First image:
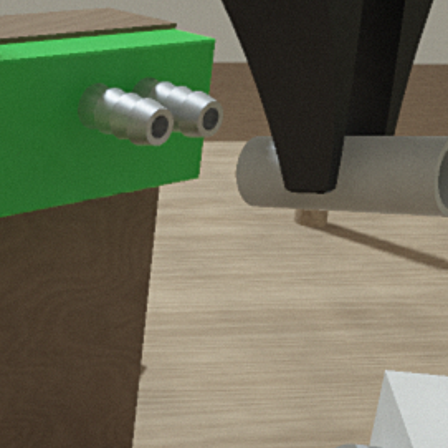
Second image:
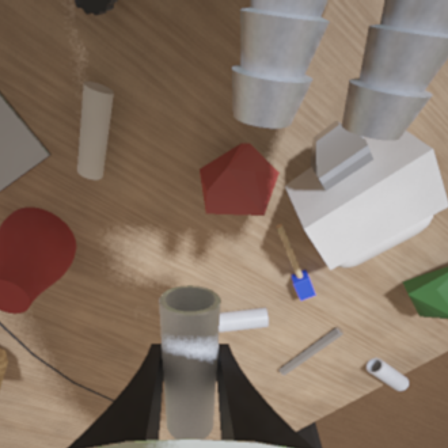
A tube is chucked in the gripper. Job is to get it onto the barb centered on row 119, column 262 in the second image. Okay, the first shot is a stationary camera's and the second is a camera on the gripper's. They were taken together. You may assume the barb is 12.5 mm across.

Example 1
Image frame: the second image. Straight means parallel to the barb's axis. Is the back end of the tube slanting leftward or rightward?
It slants rightward.

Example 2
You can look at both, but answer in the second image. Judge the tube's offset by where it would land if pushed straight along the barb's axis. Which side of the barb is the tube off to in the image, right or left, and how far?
Left, 8 mm

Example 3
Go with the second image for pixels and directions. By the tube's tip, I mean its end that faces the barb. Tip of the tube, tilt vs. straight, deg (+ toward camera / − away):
-11.8°

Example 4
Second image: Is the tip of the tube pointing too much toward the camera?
No
